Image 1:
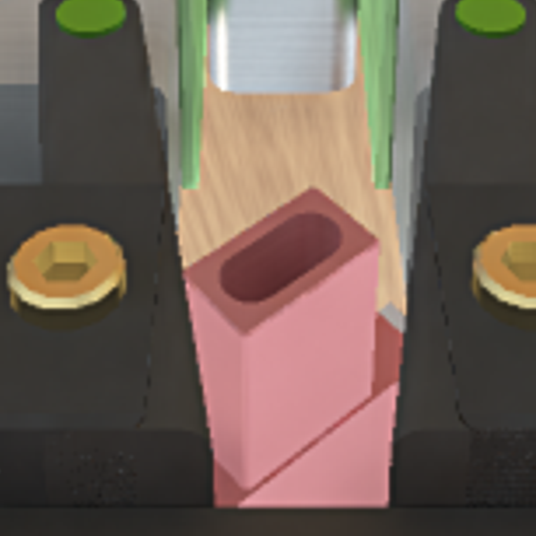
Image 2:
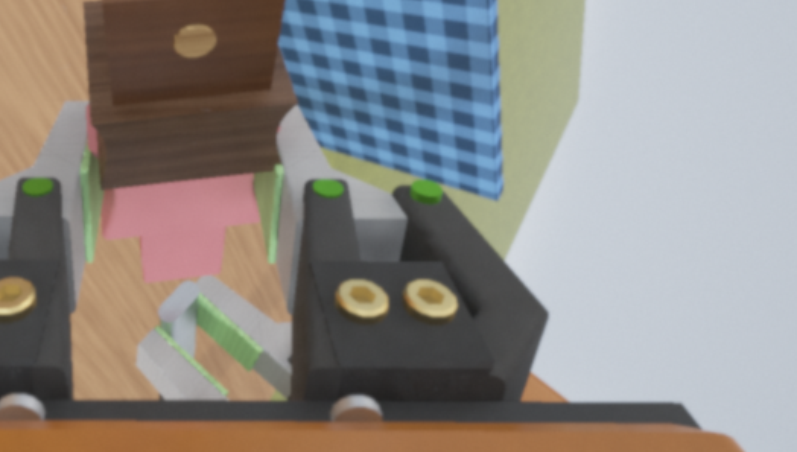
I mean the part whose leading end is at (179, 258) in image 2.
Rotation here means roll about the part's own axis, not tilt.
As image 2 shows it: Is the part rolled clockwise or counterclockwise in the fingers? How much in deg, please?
counterclockwise, 8°
